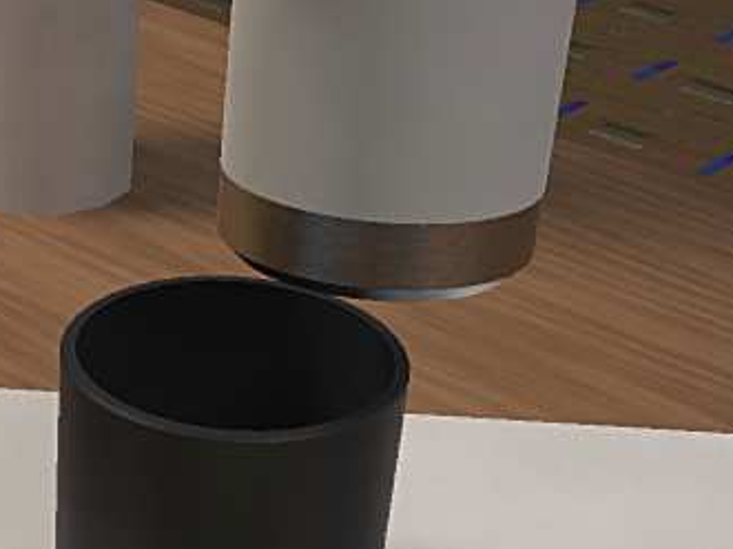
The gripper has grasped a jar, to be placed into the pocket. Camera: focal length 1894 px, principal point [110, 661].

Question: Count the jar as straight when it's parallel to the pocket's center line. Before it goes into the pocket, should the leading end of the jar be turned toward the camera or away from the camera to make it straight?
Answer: away
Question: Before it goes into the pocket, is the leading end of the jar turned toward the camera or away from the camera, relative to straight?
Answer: toward
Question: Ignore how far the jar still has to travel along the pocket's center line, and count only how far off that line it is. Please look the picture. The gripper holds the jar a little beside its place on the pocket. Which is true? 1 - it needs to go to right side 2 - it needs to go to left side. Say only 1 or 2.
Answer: 2
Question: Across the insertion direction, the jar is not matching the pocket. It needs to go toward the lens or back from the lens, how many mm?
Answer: Back from the lens, 4.8 mm.
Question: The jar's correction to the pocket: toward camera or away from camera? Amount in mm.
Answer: Away from camera, 4.8 mm.
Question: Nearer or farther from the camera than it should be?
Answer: nearer
